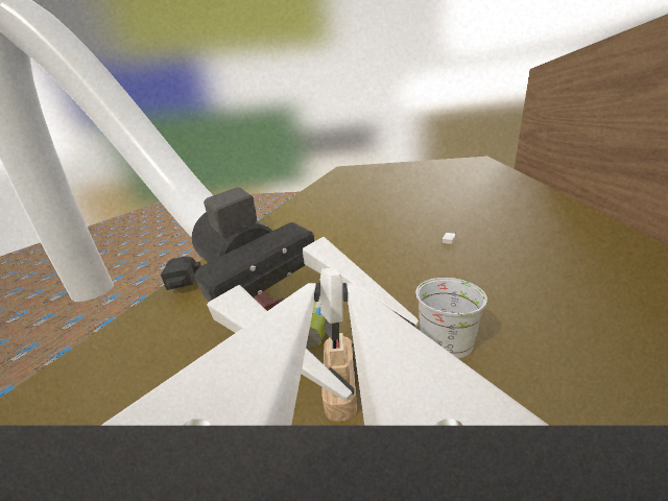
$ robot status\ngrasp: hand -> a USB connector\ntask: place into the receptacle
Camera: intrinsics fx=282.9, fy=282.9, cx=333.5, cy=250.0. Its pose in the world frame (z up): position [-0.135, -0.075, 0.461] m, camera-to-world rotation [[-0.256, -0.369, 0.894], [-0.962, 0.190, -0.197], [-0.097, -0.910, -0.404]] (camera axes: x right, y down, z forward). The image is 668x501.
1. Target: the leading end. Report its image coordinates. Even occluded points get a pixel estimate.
[332, 335]
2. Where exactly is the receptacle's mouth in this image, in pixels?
[336, 341]
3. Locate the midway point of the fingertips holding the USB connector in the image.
[331, 286]
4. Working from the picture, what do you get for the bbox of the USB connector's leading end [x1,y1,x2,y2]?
[325, 330, 339, 341]
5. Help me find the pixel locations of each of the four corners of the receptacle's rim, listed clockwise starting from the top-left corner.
[332, 336], [339, 335], [339, 348], [332, 348]
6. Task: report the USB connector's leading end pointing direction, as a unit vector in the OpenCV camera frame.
[0.01, 0.98, 0.21]
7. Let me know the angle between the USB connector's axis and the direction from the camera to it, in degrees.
61
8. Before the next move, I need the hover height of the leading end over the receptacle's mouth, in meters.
0.021
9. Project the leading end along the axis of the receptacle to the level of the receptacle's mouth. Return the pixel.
[335, 361]
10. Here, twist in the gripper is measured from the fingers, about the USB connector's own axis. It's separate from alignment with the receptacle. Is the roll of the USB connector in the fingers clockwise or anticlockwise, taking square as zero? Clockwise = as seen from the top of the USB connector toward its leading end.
Anticlockwise
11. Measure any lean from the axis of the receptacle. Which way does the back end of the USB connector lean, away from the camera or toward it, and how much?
Away from the camera, 11 degrees.
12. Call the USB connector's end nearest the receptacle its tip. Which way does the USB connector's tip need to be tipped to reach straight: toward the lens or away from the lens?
Away from the lens, by 11°.
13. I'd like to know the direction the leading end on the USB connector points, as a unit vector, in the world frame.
[-0.17, 0.13, -0.98]
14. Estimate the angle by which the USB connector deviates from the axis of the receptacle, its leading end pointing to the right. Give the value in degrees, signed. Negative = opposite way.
-6
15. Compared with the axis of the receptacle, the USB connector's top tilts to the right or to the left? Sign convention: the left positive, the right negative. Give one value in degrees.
-6
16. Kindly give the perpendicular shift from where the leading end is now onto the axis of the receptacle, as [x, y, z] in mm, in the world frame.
[16.6, -5.0, 0.0]
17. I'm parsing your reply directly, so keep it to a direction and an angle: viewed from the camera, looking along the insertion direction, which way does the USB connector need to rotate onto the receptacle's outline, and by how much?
clockwise 22°
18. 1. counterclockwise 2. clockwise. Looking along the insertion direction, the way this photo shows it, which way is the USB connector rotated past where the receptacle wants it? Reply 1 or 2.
1
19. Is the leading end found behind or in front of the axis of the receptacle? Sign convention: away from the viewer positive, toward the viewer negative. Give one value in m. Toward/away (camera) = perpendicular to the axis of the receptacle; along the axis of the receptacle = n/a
-0.017
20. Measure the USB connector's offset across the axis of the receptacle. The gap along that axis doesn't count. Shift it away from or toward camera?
Away
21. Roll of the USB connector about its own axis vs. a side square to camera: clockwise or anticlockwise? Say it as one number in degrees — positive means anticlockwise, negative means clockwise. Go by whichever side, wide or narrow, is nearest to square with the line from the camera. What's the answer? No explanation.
21
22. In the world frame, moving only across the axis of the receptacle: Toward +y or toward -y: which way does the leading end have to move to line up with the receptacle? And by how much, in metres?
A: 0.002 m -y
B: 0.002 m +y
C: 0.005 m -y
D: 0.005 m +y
C
